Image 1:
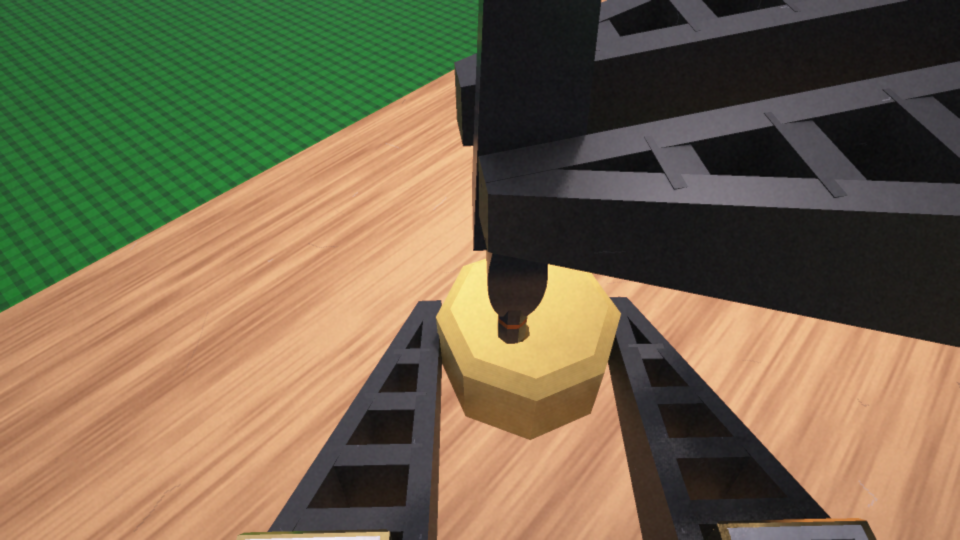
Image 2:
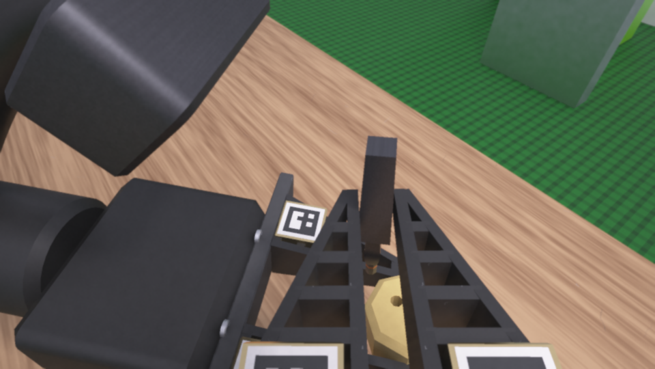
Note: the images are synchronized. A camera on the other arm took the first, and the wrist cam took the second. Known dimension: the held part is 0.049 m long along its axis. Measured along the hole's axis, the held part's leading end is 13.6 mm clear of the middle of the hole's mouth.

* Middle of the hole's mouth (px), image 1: x=516, y=331
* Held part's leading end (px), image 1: x=511, y=332
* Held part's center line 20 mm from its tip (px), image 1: x=519, y=215
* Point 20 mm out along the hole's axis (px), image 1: x=523, y=241
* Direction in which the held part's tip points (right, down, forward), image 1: [0.00, 0.65, 0.76]
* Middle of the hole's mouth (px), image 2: x=396, y=300
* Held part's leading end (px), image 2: x=370, y=269
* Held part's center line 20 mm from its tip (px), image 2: x=374, y=229
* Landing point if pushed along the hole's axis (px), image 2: x=369, y=292
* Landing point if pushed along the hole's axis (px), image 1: x=507, y=386
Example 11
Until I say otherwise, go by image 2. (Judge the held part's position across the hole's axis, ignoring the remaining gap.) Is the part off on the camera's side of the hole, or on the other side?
the other side
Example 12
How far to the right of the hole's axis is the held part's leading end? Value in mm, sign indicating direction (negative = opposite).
-9.1
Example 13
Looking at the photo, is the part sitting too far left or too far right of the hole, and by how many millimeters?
Too far left, 9.1 mm
